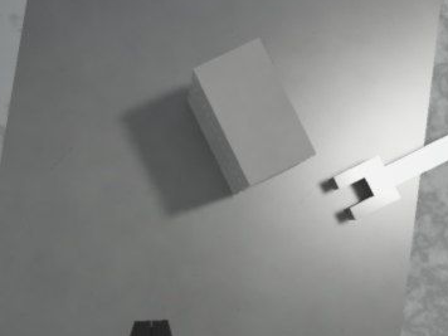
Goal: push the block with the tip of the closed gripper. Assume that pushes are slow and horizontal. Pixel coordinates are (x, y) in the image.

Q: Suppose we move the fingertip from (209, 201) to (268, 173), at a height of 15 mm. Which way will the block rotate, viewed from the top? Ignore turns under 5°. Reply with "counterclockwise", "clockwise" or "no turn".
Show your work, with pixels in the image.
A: In the image, it goes mostly right.
The center of mass is at (245, 124). Projected to the push's height, it's at (241, 129).
The push's line passes below the center of mass.
Pushing right, below the center of mass, turns it counterclockwise.
Answer: counterclockwise
